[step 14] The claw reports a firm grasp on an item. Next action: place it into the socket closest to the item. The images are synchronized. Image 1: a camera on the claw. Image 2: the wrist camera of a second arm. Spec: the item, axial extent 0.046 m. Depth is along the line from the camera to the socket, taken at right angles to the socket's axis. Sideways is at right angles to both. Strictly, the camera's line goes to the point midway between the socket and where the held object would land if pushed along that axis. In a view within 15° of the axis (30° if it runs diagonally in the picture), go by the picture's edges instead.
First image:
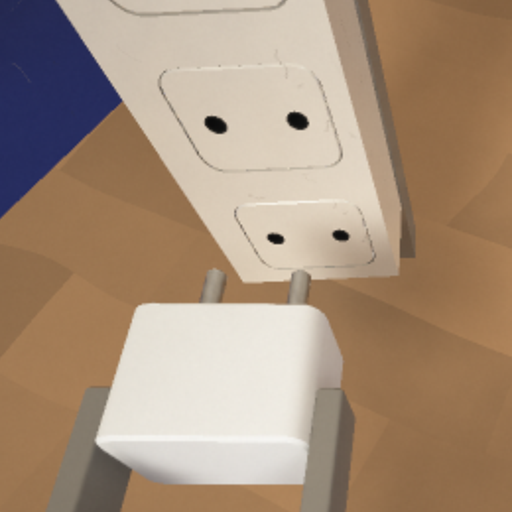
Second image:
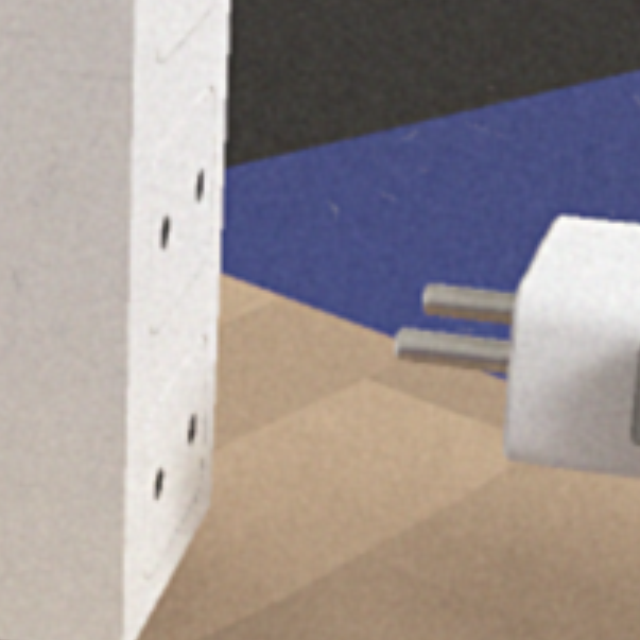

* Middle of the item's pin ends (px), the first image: (259, 274)
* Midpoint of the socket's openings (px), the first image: (256, 123)
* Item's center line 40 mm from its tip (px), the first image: (227, 435)
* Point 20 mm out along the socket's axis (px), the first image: (245, 187)
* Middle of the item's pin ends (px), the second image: (411, 320)
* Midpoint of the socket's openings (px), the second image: (183, 208)
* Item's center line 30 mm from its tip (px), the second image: (627, 347)
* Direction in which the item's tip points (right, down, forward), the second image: [-0.95, -0.13, 0.28]
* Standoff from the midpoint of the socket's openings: 33.5 mm
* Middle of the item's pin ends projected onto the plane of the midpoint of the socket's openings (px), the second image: (180, 291)
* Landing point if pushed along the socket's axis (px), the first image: (276, 165)
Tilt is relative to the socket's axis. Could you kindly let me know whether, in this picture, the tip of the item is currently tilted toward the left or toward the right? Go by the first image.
The tip is tilted toward the right.
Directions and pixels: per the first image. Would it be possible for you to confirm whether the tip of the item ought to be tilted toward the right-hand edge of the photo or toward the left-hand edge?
It ought to be tilted toward the left-hand edge.
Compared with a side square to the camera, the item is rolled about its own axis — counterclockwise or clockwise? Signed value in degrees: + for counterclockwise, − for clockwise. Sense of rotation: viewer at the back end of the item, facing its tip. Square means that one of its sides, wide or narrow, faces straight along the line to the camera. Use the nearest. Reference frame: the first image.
24
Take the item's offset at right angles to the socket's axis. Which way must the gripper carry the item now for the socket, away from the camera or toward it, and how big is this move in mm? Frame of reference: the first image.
Toward the camera, 11.2 mm.
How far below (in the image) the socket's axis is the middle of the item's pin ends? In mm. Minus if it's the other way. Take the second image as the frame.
11.7
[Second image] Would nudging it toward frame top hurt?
No
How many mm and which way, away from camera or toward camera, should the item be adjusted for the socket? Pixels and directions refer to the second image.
5.0 mm toward the camera.
